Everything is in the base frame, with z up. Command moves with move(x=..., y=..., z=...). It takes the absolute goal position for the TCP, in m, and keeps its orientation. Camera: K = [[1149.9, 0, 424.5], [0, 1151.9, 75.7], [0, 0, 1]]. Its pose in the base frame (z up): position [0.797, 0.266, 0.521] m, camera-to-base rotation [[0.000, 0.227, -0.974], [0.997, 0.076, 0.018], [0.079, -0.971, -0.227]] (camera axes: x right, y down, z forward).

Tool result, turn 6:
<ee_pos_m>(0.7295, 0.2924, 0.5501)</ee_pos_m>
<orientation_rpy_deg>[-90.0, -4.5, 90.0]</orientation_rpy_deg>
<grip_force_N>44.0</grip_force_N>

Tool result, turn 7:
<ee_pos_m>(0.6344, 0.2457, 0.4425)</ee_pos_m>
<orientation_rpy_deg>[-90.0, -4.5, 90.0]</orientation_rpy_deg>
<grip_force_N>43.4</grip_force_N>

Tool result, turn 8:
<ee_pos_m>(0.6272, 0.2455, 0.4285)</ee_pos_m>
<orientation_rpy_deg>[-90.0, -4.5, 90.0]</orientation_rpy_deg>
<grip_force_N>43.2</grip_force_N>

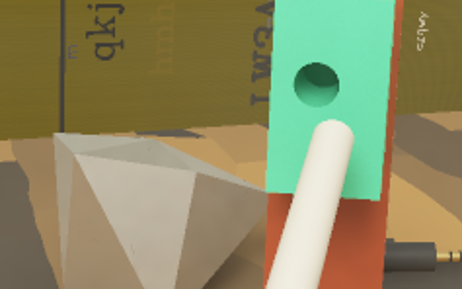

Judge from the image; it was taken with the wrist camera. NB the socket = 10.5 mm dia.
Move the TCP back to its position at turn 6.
move(x=0.7295, y=0.2924, z=0.5501)

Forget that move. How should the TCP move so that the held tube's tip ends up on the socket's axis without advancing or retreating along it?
move(x=0.6272, y=0.2402, z=0.4376)
